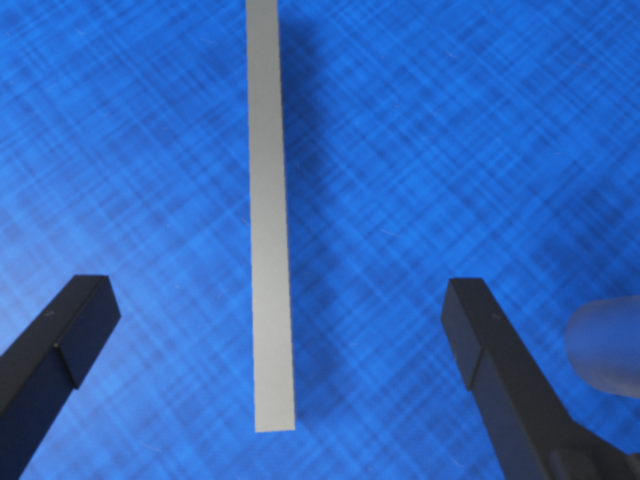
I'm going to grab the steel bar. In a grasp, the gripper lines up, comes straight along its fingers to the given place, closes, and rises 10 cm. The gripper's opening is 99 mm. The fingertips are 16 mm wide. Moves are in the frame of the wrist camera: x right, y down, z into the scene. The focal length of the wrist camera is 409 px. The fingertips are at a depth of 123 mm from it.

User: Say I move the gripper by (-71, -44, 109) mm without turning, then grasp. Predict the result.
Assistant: A finger hits the steel bar on the way in.

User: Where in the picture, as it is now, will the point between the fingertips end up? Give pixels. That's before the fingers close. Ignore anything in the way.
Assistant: (174, 192)

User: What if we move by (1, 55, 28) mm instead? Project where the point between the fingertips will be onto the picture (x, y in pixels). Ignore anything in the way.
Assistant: (291, 435)

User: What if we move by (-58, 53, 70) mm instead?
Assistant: (173, 389)

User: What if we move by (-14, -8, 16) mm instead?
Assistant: (243, 266)

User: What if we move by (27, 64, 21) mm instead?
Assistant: (362, 470)

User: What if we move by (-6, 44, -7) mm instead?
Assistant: (258, 455)

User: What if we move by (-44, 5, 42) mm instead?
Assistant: (180, 294)

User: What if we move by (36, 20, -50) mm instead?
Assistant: (453, 447)

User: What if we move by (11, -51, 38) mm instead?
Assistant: (318, 155)
